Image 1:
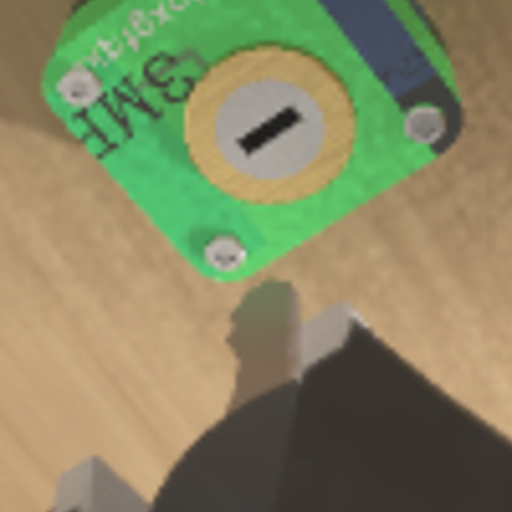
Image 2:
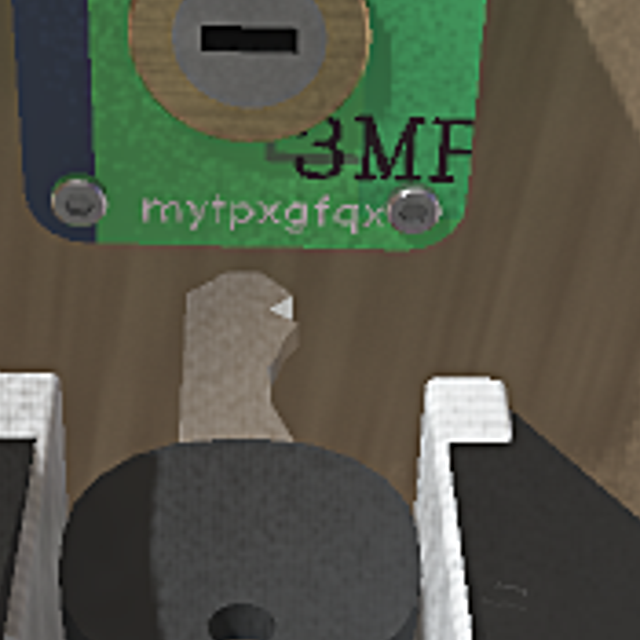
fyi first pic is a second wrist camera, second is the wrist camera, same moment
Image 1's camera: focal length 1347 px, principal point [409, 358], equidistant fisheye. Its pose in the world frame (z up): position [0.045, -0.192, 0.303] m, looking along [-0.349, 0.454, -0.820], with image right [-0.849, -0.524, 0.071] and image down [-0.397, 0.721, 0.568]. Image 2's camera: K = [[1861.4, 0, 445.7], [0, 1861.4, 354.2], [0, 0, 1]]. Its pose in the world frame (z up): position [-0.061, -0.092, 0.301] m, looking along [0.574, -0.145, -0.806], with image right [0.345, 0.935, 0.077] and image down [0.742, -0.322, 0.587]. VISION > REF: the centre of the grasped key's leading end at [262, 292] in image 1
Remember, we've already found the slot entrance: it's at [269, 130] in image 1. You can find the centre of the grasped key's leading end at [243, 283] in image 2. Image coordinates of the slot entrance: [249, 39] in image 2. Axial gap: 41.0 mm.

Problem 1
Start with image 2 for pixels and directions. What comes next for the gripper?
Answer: It's lined up and straight, so push it straight in.
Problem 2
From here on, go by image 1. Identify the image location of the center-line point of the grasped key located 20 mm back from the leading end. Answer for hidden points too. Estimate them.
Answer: [256, 406]
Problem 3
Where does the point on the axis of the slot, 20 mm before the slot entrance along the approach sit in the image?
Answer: [266, 201]
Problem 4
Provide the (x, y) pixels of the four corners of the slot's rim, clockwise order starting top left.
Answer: [235, 141], [291, 104], [303, 118], [247, 155]
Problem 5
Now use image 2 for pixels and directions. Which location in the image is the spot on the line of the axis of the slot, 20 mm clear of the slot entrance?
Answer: [248, 144]
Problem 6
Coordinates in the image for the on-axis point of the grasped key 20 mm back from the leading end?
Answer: [242, 447]
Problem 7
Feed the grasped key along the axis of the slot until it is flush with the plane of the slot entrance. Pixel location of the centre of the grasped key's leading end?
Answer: [248, 41]
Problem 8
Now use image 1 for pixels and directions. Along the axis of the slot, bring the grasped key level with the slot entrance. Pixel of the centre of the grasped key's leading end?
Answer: [269, 128]
